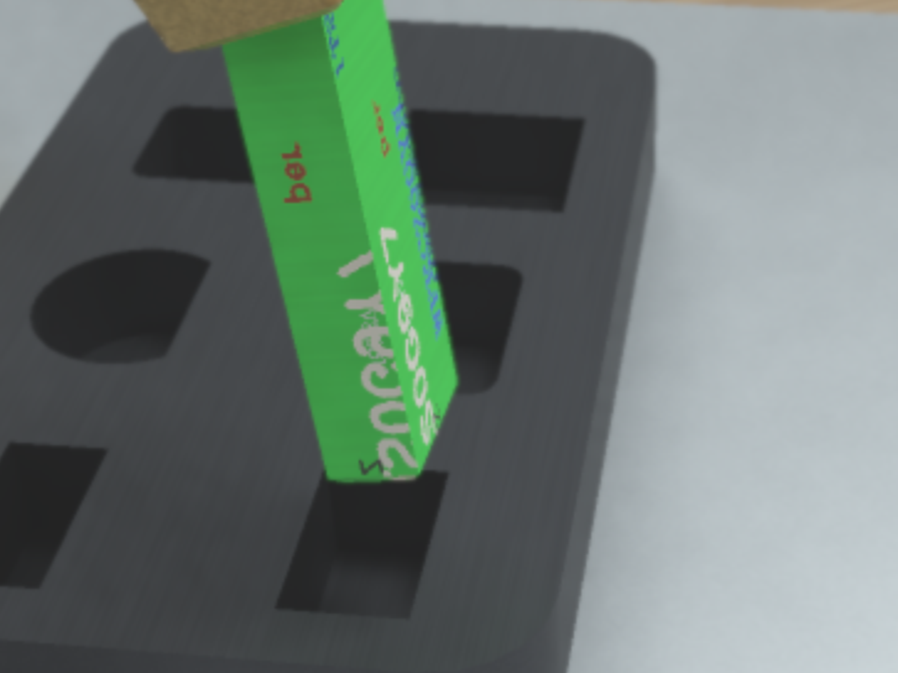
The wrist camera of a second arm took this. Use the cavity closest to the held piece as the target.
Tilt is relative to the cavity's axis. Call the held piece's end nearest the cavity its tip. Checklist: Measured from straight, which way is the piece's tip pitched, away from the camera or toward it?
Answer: The tip is pitched 10° toward the camera.

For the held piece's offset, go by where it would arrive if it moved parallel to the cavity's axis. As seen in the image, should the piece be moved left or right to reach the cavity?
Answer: Left

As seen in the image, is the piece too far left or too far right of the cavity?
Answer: Too far right

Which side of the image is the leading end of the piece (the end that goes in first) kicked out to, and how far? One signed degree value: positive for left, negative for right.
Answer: -6°

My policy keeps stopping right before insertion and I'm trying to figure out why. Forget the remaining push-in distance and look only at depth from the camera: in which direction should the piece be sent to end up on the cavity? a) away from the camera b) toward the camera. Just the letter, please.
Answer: a
